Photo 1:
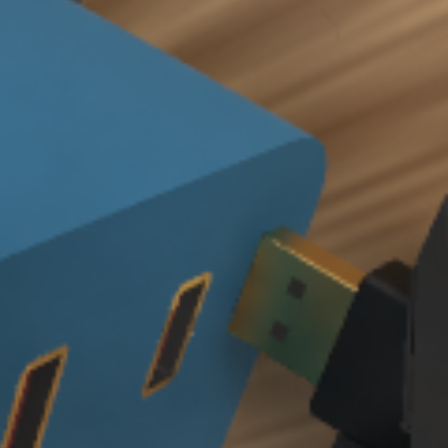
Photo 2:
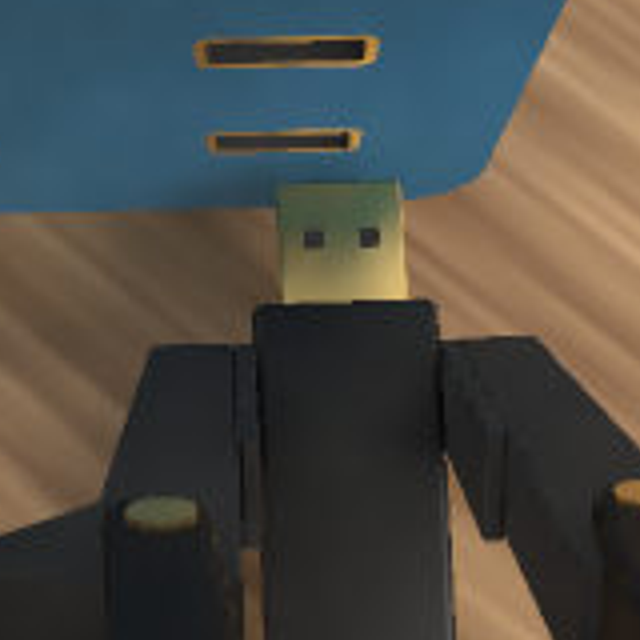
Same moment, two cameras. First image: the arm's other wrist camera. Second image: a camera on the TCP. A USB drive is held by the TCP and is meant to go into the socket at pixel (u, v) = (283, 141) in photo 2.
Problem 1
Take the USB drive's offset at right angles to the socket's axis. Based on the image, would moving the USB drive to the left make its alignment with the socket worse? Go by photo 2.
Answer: No
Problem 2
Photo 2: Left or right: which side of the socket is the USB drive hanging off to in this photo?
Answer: right
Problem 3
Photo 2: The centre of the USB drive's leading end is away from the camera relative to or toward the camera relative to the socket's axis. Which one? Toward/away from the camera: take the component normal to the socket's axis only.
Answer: away
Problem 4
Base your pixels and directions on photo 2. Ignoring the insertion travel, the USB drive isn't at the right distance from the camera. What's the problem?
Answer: It's too far from the camera.
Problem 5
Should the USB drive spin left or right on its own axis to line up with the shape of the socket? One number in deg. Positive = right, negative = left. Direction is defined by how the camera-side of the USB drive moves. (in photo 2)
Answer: -1
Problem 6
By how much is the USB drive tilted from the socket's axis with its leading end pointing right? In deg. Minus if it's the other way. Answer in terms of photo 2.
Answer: -1
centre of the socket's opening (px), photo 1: [176, 335]
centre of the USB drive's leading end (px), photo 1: [253, 277]
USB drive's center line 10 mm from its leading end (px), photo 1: [332, 325]
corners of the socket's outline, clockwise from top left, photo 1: [180, 291], [206, 278], [171, 375], [145, 391]
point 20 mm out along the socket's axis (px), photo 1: [338, 439]
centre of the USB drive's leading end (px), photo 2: [337, 187]
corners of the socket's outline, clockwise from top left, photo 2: [215, 135], [351, 132], [348, 147], [217, 150]
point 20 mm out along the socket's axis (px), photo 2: [289, 356]
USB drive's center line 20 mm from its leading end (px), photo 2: [347, 391]
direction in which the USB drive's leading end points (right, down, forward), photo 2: [-0.04, -0.96, 0.28]
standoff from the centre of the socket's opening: 2.0 mm
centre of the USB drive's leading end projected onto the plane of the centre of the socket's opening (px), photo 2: [336, 167]
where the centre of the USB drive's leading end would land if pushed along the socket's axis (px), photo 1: [238, 267]
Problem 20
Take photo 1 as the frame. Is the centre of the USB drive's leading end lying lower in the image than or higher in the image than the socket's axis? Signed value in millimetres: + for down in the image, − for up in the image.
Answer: -9.3
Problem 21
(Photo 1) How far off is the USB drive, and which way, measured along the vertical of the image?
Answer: 9.3 mm toward the top
